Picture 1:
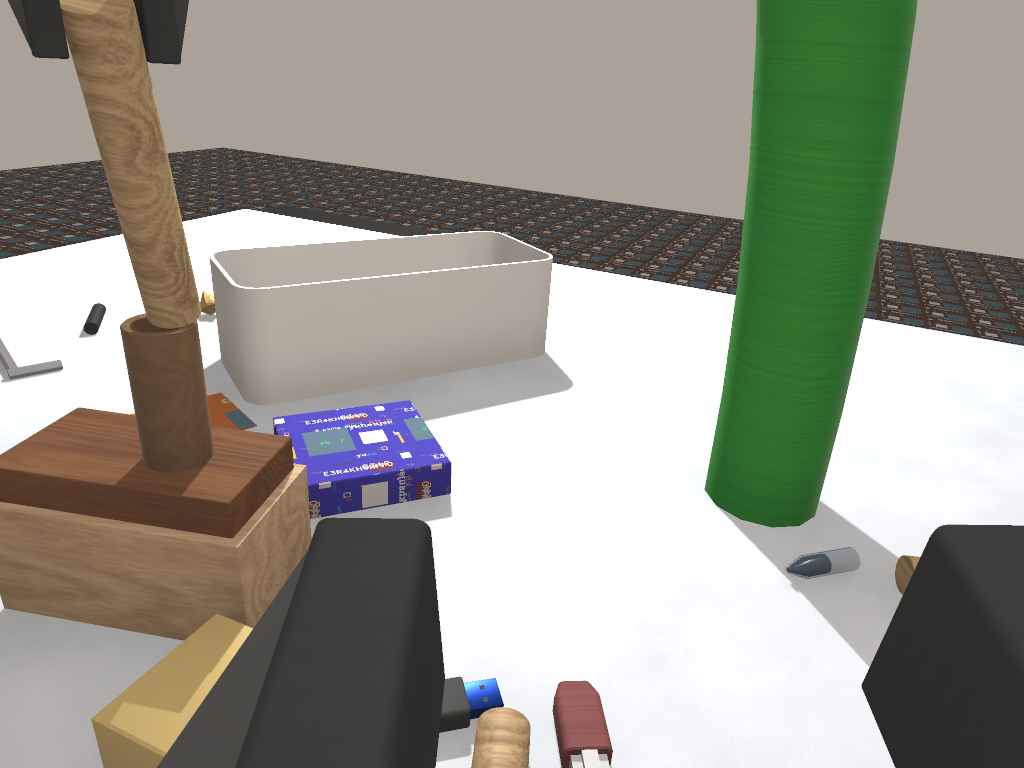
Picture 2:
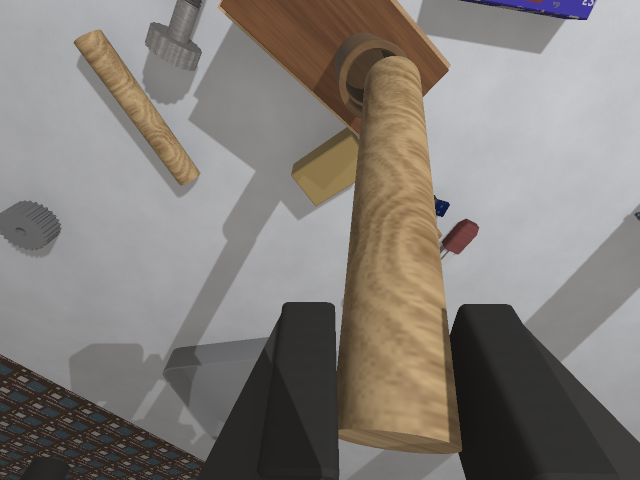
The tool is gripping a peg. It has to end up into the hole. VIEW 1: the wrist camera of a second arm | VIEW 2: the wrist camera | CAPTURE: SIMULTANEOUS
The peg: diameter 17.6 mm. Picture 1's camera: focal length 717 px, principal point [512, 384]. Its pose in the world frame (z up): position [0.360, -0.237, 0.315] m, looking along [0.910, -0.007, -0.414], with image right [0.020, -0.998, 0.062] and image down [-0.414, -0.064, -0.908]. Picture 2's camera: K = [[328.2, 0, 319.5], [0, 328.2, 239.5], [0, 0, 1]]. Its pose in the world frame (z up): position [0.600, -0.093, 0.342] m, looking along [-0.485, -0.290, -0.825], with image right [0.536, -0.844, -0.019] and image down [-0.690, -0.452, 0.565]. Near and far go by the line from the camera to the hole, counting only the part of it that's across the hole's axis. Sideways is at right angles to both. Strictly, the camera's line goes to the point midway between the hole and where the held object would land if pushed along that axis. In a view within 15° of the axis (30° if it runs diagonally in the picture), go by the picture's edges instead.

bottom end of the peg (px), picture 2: [392, 84]
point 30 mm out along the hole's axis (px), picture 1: [146, 236]
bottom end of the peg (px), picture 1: [174, 312]
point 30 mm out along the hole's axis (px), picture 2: [388, 102]

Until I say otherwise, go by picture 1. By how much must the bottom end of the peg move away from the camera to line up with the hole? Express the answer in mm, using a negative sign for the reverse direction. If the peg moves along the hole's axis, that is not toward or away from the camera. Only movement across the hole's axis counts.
-0.4
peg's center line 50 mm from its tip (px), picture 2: [392, 193]
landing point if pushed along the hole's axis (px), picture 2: [390, 83]
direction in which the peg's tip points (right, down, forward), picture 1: [-0.12, 0.72, 0.68]
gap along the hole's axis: 3.0 mm

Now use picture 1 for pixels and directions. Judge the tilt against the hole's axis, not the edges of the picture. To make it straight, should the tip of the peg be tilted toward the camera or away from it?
The tip should be tilted 18° toward the camera.

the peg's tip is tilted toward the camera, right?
no

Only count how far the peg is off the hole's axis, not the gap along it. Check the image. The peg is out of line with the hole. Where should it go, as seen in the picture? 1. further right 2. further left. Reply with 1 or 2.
2

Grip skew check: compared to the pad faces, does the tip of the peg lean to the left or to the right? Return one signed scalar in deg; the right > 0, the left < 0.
+7
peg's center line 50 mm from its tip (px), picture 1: [141, 181]
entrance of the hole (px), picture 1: [159, 322]

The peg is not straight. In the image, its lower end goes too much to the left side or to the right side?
right

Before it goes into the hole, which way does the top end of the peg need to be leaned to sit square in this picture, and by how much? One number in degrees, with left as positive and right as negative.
-5°
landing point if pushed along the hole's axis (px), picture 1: [175, 320]
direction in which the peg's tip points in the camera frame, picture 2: [0.13, -0.79, 0.60]
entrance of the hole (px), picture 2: [374, 82]
